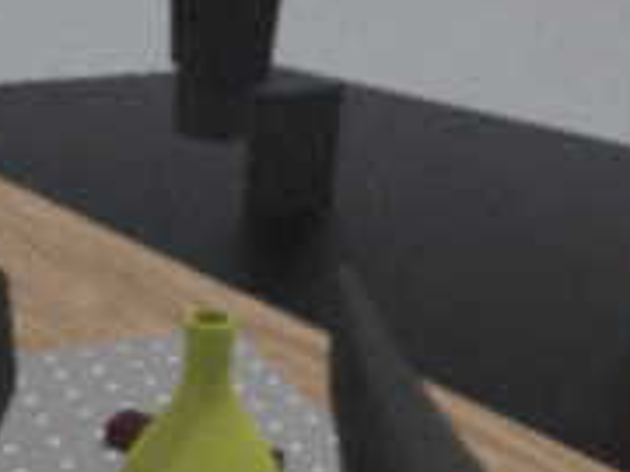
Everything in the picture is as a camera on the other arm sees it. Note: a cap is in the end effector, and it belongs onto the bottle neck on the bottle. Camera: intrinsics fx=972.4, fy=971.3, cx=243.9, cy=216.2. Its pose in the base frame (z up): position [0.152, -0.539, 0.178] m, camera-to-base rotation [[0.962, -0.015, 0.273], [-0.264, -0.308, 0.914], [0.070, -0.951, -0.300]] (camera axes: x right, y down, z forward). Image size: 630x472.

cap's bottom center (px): [211, 131]
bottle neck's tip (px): [211, 317]
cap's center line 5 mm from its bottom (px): [213, 108]
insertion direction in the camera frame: [-0.07, 0.95, 0.30]
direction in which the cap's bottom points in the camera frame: [-0.09, 0.93, 0.36]
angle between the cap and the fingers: 4°
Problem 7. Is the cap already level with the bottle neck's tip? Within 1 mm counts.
no
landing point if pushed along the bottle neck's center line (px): [201, 302]
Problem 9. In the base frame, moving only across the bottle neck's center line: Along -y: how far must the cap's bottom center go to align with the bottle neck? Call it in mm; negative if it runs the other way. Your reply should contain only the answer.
8.6
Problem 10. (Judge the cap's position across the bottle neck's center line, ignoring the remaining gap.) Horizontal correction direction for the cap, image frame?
right
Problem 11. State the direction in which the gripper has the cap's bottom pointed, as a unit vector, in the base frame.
[0.00, 0.06, -1.00]
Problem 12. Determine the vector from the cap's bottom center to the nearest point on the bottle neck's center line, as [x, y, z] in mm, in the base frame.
[0.3, -8.6, 0.0]
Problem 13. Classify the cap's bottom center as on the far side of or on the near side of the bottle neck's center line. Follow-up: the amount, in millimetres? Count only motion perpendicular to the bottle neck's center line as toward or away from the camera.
far side, 8.2 mm
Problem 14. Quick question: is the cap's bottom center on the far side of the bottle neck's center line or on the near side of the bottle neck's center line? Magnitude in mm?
far side, 8.2 mm
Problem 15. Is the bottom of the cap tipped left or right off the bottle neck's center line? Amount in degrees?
left, 1°
